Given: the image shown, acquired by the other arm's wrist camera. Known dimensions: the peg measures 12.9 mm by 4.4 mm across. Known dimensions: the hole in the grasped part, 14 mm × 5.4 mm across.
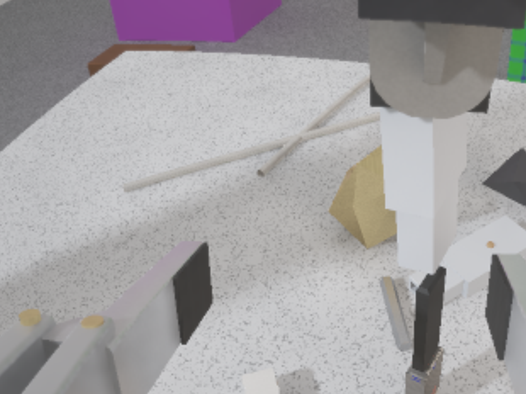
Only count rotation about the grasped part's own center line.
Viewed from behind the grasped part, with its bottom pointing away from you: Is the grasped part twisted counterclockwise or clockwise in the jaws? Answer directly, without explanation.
Clockwise
